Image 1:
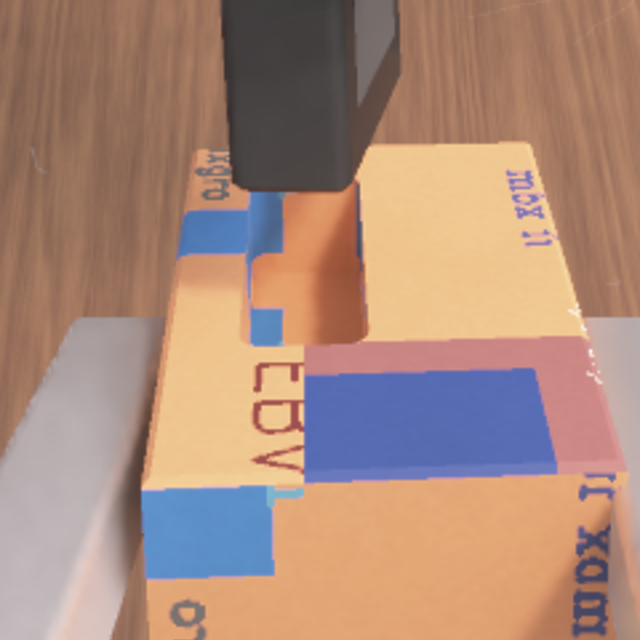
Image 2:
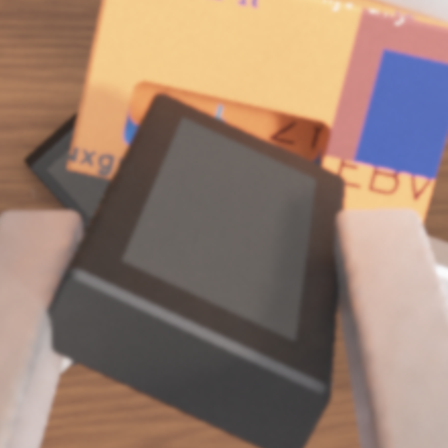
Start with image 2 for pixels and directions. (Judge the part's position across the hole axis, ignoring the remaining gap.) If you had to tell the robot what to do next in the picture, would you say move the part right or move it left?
I'd say move it left.

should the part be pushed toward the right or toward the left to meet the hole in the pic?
toward the left

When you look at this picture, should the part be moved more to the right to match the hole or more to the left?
left

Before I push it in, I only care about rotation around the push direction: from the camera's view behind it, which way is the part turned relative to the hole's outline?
Clockwise

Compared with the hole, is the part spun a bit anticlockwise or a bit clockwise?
clockwise

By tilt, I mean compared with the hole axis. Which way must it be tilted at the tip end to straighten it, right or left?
left

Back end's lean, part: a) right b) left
b

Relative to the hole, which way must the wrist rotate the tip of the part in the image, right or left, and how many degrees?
Left, 4.7 degrees

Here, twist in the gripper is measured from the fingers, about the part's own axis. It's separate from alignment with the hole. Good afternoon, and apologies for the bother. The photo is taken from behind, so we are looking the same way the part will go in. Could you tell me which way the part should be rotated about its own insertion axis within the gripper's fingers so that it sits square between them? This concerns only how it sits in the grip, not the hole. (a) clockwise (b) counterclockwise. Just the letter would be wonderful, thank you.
b

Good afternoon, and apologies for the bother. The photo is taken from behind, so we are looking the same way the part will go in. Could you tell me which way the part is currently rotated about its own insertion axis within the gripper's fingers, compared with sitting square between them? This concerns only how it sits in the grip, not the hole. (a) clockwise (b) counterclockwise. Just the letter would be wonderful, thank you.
a

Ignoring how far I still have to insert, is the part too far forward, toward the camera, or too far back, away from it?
It's too far forward.

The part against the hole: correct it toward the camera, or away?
away

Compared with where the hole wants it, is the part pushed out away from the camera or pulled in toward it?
Pulled in
